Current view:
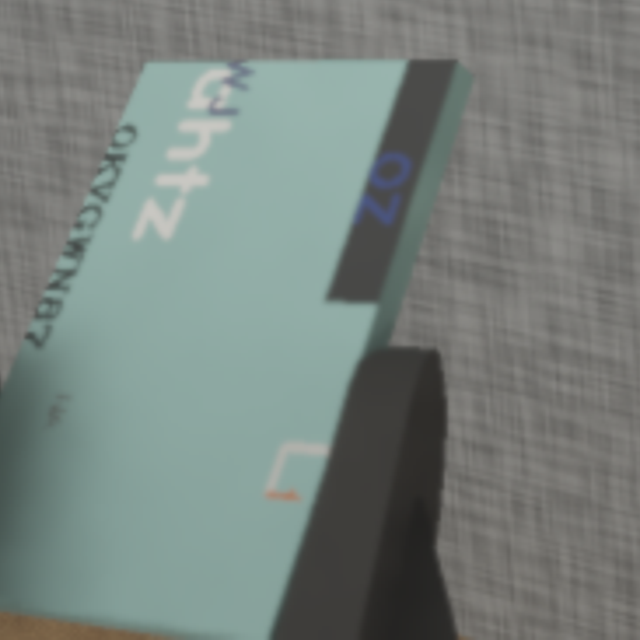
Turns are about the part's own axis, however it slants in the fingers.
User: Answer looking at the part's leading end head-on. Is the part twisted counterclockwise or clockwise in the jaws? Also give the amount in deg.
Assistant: 22 deg clockwise
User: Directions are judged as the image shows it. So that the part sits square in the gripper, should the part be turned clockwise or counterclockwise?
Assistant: Clockwise
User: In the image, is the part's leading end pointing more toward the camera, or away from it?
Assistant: Away
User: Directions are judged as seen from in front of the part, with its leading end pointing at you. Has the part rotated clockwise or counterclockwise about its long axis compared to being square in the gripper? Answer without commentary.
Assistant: Clockwise
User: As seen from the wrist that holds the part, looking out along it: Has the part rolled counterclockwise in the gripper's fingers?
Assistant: Yes
